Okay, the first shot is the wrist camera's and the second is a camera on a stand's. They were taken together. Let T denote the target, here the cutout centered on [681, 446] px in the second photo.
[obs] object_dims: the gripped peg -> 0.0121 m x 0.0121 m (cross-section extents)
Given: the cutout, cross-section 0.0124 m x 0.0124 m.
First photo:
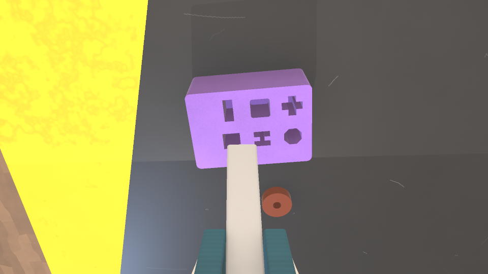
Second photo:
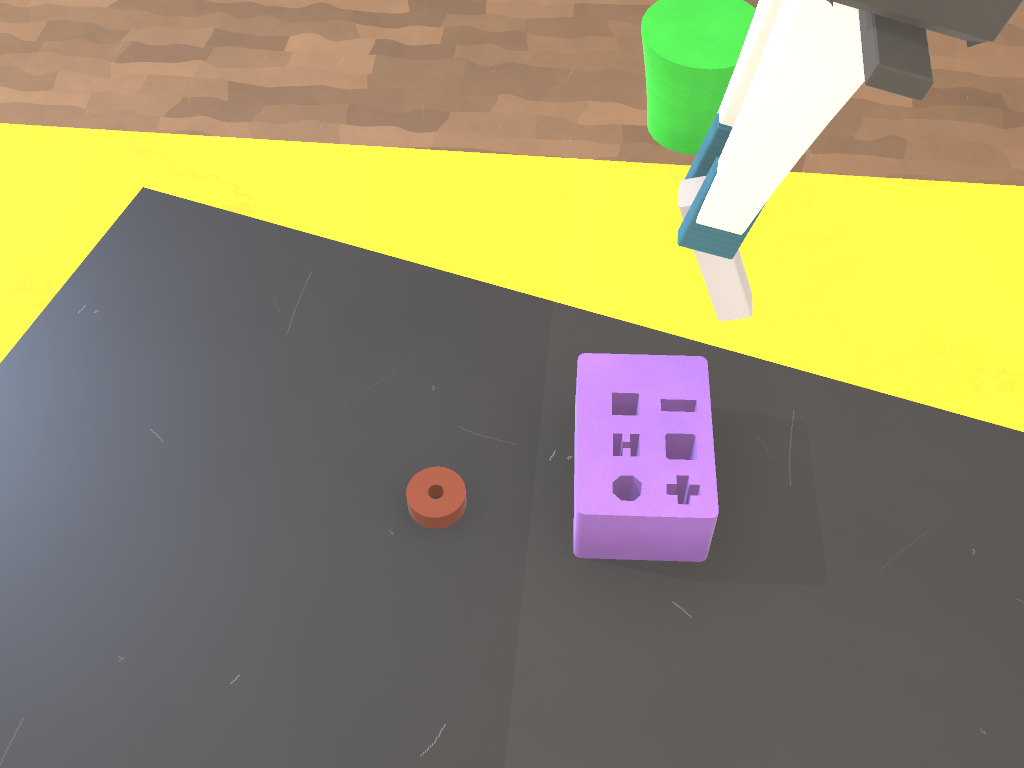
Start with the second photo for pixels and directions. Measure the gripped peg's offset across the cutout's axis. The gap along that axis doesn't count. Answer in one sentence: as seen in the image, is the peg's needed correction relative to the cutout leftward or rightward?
Its needed correction is leftward.
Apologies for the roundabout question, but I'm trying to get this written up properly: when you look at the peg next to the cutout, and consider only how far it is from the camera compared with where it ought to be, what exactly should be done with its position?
Move it closer to the camera
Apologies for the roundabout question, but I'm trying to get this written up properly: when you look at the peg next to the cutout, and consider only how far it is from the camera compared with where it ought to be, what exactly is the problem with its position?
It's too far from the camera
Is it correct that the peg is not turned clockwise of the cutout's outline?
No
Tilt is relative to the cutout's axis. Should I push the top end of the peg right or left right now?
Right
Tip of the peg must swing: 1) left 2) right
1
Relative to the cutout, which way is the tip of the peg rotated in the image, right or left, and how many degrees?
Right, 19 degrees
